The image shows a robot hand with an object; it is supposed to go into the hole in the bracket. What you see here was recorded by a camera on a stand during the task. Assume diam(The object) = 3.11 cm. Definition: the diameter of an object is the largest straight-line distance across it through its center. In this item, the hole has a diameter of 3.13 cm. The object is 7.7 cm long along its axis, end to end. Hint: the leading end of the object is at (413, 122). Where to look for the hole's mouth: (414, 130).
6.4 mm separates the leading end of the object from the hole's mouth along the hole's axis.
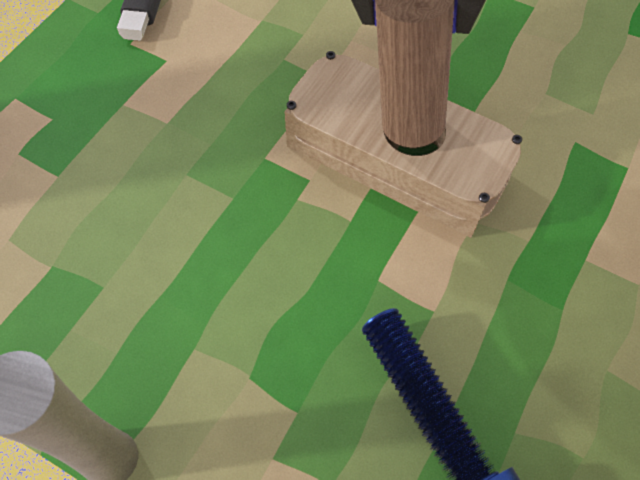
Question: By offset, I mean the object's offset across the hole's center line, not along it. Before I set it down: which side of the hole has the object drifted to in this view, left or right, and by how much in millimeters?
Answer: Left, 1.3 millimeters

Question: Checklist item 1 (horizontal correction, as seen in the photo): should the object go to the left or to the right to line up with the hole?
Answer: Right

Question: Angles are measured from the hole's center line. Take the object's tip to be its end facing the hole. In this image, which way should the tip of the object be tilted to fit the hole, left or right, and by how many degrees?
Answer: Left, 7 degrees

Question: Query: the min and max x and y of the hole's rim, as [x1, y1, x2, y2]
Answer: [383, 105, 446, 155]

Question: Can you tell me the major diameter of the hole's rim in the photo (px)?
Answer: 63

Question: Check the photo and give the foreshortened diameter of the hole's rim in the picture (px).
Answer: 50

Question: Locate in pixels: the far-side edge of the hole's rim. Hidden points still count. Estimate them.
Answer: (419, 106)

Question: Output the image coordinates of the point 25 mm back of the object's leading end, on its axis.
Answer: (414, 86)

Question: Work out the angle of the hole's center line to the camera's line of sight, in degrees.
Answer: 38

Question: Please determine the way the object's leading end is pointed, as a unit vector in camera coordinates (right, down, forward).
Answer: [0.11, 0.49, 0.87]

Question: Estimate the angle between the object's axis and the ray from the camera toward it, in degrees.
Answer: 40

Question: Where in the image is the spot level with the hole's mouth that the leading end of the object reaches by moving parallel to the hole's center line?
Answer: (412, 130)

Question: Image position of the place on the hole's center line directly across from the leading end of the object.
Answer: (416, 122)
